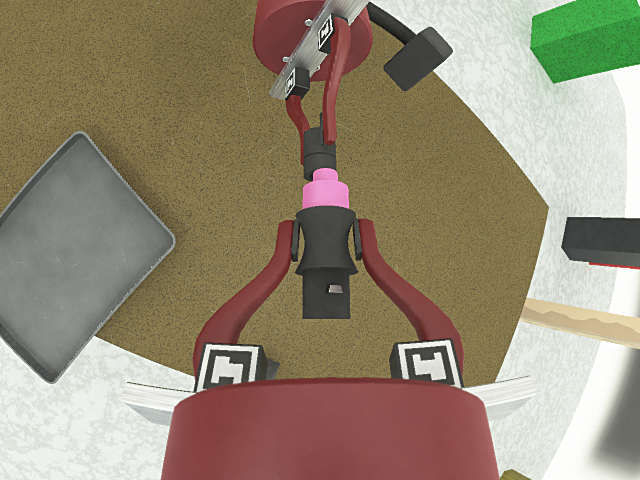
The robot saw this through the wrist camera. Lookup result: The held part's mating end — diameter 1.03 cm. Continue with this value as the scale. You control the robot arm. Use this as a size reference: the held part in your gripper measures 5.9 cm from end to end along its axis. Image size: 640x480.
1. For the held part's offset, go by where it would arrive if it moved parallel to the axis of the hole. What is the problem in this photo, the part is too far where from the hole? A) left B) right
B
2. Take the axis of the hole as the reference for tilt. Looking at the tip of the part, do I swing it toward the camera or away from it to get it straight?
Toward
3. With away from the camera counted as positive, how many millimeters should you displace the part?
22.4 mm
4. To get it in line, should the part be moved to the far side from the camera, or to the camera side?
To the far side from the camera, 22.4 mm.
